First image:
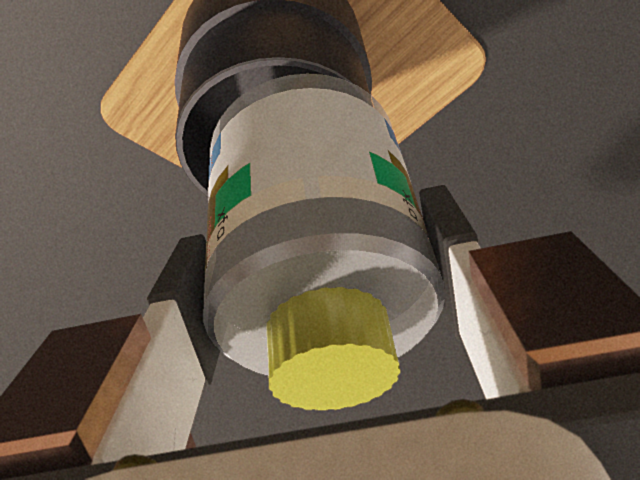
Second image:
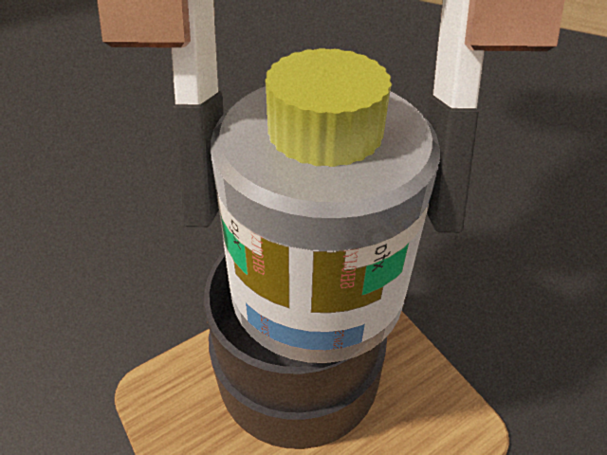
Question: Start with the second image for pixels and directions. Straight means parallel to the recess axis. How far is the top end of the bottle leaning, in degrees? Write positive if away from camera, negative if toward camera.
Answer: +2°

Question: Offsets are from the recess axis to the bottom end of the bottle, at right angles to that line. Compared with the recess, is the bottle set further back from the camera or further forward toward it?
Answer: Further forward

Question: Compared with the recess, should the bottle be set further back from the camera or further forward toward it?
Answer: Further back

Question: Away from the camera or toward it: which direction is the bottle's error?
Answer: Toward the camera.

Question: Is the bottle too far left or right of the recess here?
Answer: right
